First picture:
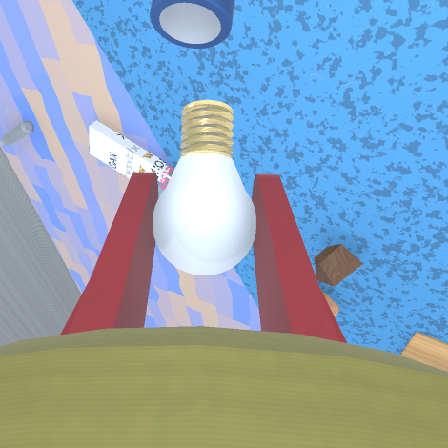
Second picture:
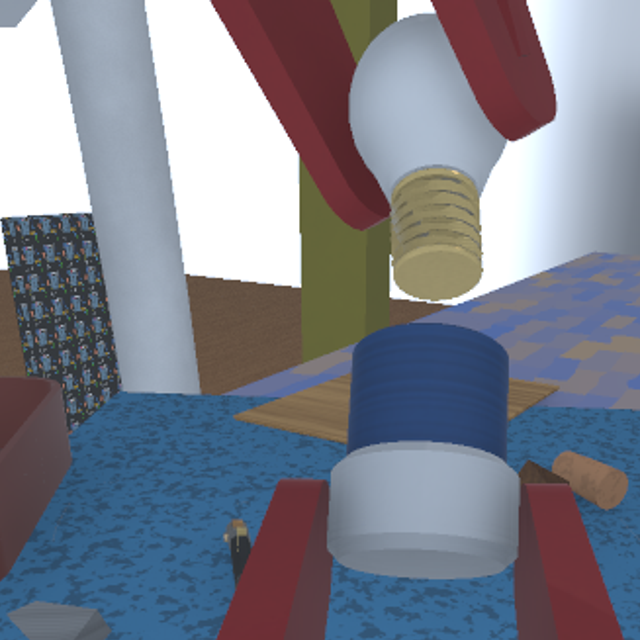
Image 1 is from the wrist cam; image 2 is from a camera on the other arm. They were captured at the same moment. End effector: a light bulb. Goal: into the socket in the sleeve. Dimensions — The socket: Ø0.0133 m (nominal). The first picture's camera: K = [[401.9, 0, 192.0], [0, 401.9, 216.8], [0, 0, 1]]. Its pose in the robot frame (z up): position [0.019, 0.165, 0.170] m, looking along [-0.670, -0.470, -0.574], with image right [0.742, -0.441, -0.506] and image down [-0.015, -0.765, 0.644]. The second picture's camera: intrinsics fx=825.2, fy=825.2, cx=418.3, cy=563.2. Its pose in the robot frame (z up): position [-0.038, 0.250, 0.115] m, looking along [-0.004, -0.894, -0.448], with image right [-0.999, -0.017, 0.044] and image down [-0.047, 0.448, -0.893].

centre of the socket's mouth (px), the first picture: (190, 24)
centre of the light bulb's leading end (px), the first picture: (207, 110)
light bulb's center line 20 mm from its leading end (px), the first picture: (205, 197)
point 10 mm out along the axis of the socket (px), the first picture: (183, 66)
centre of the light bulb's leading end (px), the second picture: (437, 277)
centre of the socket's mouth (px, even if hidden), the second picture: (430, 357)
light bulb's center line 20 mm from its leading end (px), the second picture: (432, 146)
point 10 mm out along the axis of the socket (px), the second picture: (434, 275)
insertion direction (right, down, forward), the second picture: [-0.05, 0.98, -0.18]
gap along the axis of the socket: 15.4 mm
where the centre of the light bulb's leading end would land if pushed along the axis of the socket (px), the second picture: (432, 390)
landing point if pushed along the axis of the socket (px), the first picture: (216, 49)

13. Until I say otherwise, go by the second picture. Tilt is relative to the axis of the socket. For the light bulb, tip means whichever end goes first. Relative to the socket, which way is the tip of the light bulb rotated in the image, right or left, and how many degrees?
Right, 4 degrees

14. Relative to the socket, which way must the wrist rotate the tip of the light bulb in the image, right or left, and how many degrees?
Left, 4 degrees

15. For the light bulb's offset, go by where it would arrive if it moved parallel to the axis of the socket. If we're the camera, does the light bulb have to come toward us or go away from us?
toward us

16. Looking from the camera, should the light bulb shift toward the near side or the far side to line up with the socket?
Near side

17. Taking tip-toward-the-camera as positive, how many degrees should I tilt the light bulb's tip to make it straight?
-5 degrees

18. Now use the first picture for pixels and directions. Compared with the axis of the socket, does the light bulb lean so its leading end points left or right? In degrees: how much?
6° left

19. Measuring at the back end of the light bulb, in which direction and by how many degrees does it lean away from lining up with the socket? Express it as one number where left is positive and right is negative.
-6°
